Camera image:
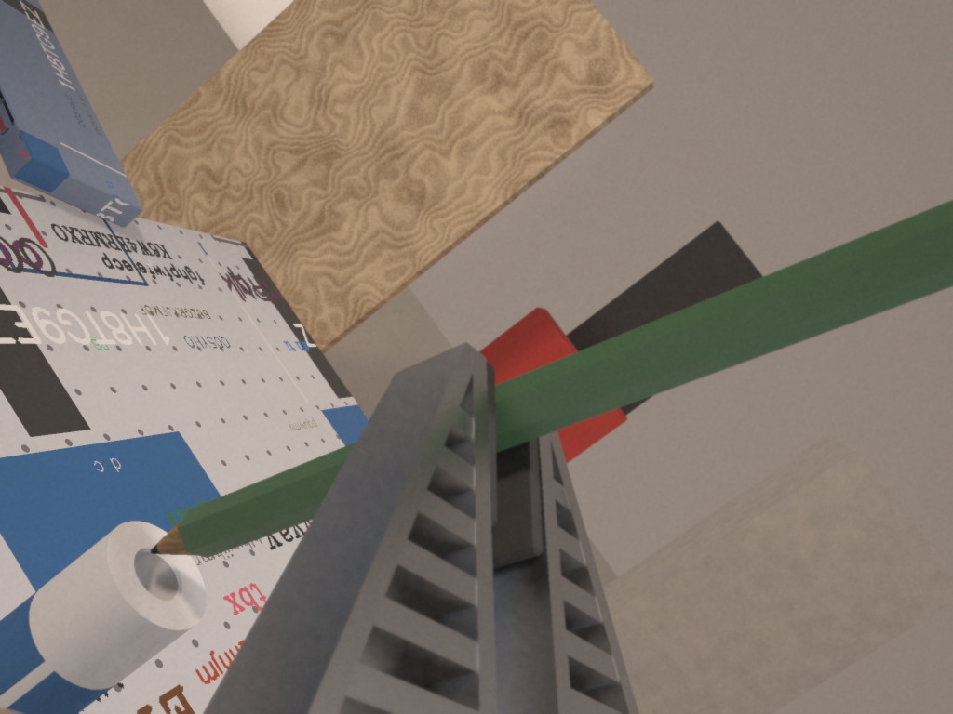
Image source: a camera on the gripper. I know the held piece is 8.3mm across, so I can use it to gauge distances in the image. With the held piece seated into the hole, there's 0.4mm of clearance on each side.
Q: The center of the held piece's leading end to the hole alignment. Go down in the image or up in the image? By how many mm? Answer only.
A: 3.6 mm down
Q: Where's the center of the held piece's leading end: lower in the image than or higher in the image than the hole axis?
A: Higher
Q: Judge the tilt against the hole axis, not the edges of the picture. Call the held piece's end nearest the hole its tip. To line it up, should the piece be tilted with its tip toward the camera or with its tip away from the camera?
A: Tilt it 17° with its tip toward the camera.
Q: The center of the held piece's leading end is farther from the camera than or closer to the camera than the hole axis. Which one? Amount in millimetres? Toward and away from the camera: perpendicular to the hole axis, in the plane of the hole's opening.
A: 2.1 mm farther
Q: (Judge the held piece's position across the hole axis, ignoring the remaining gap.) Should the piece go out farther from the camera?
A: No
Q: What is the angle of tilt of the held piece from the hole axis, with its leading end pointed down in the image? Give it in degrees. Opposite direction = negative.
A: -12
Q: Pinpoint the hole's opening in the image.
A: (158, 574)
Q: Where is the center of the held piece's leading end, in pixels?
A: (152, 551)
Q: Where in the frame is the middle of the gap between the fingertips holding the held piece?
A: (476, 394)
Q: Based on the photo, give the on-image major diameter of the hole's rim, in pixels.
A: 55
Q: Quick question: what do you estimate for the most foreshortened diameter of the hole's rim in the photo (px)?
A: 34
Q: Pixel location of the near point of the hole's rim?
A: (145, 585)
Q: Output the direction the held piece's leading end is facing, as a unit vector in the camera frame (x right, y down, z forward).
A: [-0.81, 0.35, 0.46]
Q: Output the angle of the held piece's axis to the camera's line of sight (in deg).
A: 40
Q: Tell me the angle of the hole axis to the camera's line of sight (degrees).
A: 55
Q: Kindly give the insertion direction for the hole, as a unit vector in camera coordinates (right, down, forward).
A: [-0.78, 0.60, 0.21]
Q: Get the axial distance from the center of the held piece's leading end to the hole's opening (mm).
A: 0.3
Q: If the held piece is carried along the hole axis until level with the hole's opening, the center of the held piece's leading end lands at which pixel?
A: (150, 552)
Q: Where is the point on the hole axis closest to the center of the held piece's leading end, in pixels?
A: (159, 573)
